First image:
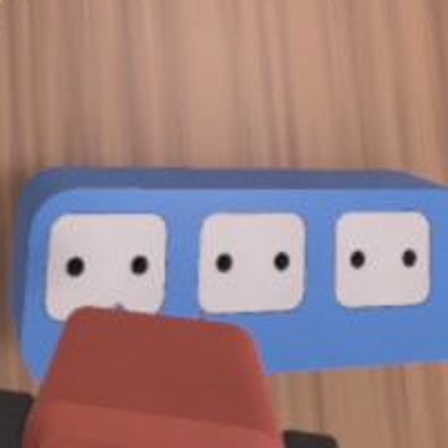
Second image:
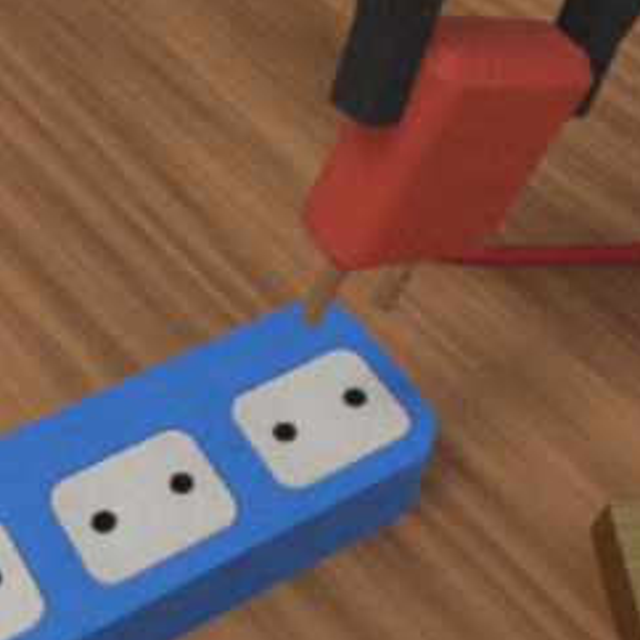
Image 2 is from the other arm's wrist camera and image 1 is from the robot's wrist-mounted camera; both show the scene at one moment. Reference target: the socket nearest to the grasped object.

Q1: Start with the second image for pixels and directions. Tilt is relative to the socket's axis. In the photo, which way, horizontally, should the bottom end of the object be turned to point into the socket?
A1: Right

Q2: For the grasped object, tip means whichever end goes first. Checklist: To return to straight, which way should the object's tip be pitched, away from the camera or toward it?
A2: The tip should be pitched 13° away from the camera.

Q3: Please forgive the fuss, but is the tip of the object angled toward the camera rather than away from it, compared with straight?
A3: Yes

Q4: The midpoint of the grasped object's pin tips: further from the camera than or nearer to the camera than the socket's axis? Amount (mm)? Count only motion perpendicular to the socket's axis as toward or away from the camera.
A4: Nearer, 3.2 mm

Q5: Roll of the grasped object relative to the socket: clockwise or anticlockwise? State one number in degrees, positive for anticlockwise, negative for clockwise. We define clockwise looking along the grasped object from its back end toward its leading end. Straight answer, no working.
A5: 0

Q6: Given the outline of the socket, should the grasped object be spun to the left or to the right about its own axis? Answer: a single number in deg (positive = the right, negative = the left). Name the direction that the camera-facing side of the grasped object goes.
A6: 0
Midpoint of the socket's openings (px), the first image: (107, 266)
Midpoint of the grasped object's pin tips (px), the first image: (159, 317)
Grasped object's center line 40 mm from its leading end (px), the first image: (155, 418)
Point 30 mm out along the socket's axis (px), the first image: (141, 315)
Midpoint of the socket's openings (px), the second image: (320, 414)
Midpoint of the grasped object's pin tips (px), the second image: (345, 312)
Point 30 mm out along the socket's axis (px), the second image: (334, 330)
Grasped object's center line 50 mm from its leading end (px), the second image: (476, 88)
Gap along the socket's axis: 39.7 mm
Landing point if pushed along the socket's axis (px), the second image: (325, 427)
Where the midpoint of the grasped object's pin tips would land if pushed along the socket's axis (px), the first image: (111, 252)
